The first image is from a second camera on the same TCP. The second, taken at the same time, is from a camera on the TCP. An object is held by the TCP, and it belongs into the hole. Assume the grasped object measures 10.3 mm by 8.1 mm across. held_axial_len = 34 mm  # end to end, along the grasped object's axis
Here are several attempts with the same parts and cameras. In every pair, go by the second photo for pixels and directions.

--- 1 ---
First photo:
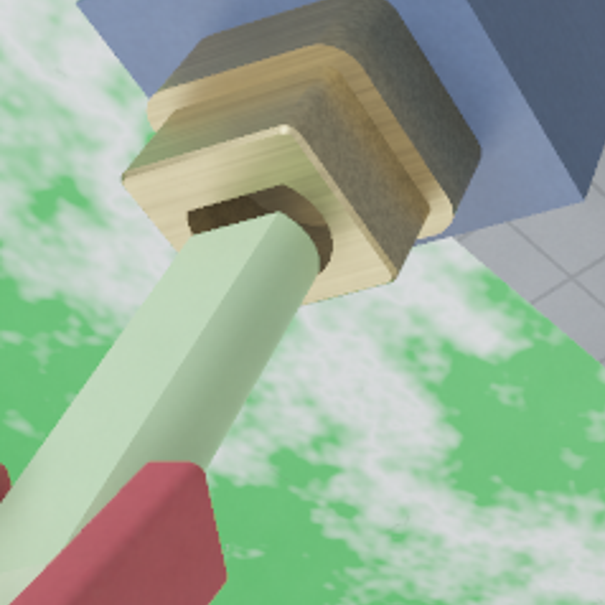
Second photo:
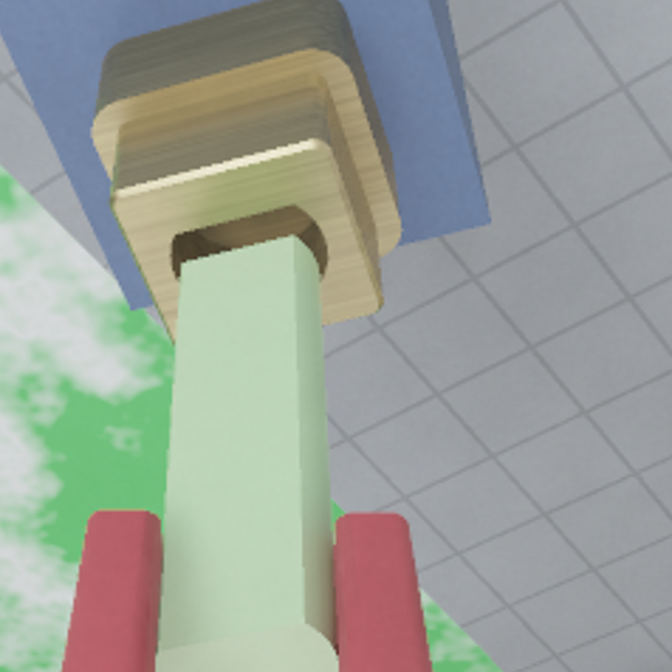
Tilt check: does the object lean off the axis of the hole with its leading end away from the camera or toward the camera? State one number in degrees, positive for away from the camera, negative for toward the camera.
0

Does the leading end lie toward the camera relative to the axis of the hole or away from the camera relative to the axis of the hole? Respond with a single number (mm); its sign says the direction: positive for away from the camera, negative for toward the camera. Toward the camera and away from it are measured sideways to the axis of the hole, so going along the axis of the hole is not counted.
+0.7
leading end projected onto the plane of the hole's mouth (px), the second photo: [250, 264]
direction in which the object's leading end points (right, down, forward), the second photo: [0.03, -0.59, 0.81]

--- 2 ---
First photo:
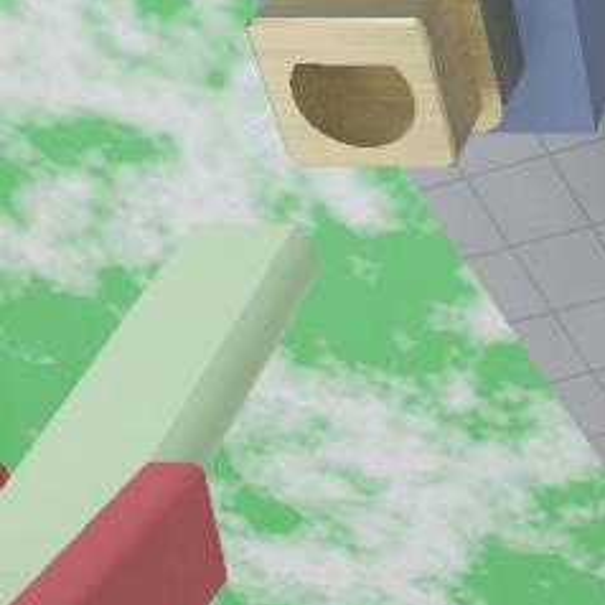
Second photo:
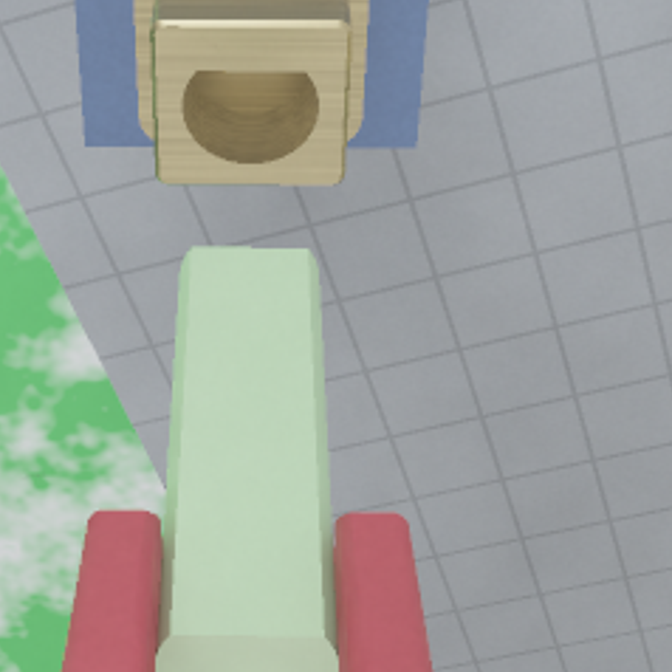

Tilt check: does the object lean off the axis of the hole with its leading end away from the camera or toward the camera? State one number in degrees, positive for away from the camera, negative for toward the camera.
0

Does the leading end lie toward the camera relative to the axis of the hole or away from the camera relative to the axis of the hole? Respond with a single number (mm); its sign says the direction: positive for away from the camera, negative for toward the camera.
0.0
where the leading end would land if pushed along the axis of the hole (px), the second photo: [250, 107]
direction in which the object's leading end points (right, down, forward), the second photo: [0.02, -0.59, 0.81]

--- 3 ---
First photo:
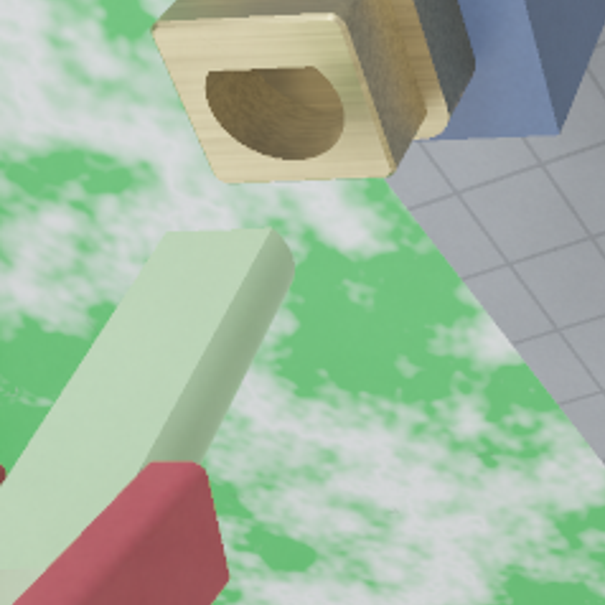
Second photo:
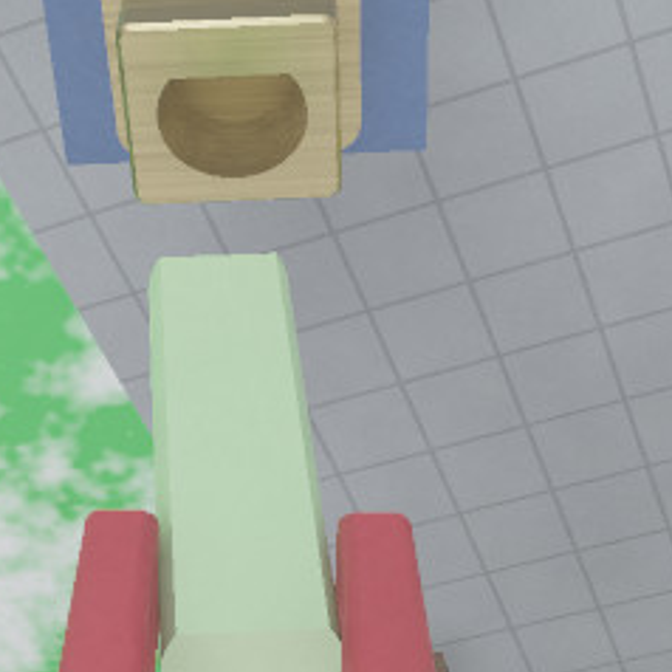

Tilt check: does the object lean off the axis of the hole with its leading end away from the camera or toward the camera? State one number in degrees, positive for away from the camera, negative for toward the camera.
+2

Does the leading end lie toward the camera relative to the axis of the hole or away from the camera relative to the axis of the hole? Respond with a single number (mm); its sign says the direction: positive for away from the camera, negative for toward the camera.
+7.0
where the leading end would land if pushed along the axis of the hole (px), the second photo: [221, 189]
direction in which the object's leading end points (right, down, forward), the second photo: [-0.05, -0.57, 0.82]
